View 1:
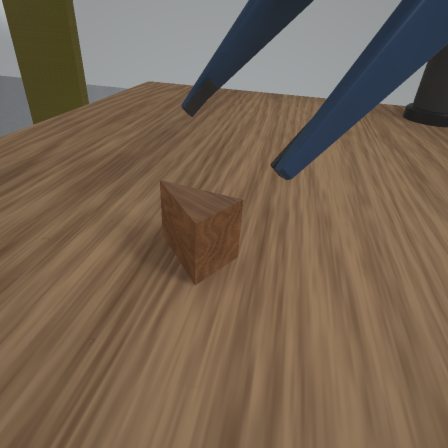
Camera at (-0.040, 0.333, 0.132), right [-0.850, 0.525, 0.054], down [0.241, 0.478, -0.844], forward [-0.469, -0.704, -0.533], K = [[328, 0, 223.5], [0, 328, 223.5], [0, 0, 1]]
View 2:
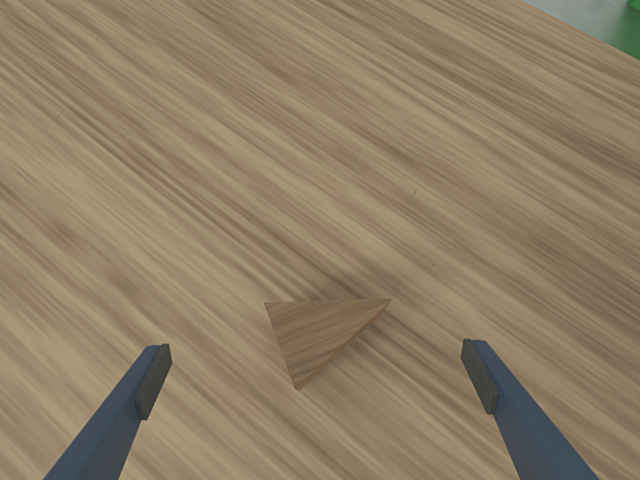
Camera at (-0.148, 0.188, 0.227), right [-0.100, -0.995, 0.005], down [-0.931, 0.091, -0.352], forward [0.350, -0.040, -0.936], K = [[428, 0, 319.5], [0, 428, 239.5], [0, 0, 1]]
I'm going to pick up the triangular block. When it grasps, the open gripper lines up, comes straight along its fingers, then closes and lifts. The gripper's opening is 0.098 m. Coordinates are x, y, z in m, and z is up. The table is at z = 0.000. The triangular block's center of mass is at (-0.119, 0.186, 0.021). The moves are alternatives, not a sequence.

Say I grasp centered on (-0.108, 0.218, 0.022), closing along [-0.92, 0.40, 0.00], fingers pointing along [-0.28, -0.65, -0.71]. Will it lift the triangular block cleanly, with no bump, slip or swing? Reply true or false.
false

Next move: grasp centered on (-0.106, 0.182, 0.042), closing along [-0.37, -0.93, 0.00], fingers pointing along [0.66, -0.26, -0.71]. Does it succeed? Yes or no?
No
